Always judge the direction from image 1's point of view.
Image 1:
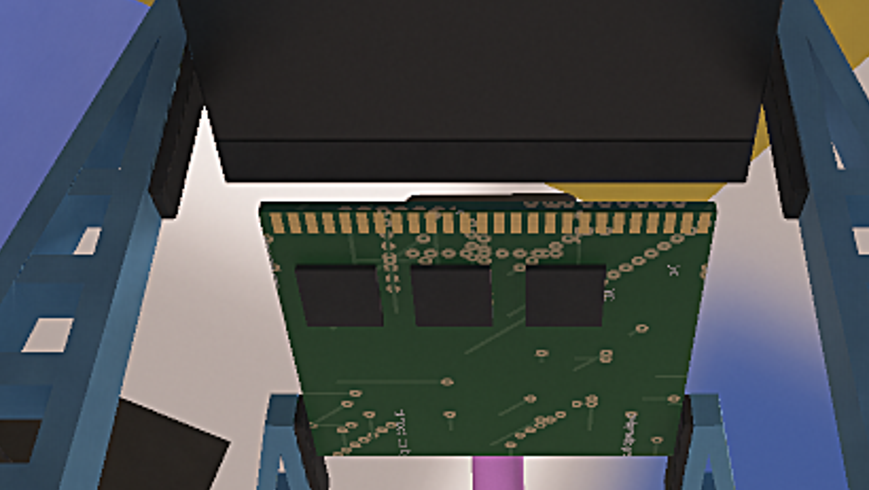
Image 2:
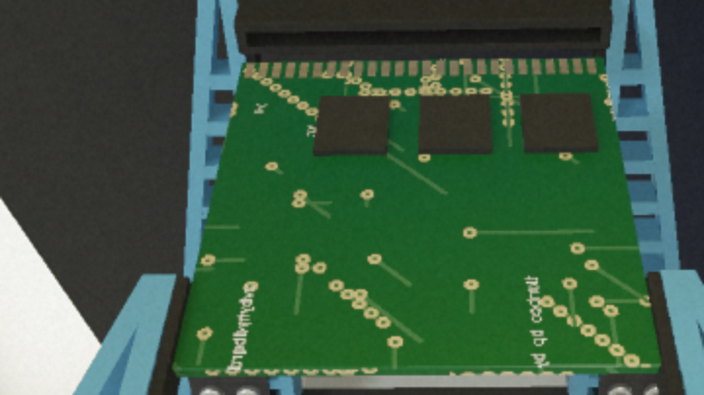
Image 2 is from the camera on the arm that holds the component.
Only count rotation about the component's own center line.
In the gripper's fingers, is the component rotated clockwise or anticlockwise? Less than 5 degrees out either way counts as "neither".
neither
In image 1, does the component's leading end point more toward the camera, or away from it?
toward
